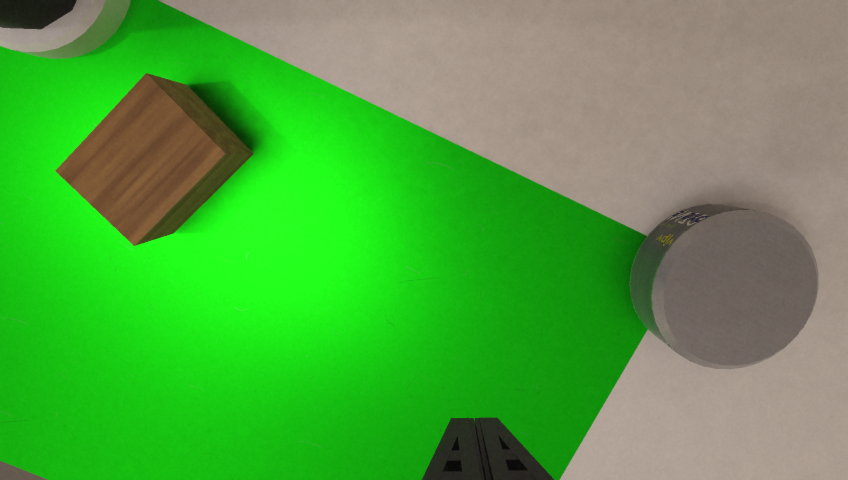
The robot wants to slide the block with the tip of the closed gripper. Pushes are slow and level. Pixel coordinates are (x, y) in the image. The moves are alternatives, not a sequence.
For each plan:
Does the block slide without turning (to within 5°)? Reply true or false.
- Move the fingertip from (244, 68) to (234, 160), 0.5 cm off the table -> false
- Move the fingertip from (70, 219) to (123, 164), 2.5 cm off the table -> false
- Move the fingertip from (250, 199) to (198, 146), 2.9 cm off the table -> false
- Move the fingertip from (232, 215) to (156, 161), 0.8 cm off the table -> false
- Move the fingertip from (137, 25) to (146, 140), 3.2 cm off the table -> false
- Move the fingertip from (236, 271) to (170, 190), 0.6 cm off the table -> false
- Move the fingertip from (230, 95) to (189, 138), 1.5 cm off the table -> true
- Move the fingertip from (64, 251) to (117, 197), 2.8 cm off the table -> true
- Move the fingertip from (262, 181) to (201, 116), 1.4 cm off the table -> false
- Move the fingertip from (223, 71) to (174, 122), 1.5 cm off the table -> false
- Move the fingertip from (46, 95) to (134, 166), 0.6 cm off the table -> false
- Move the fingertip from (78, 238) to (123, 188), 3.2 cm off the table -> true
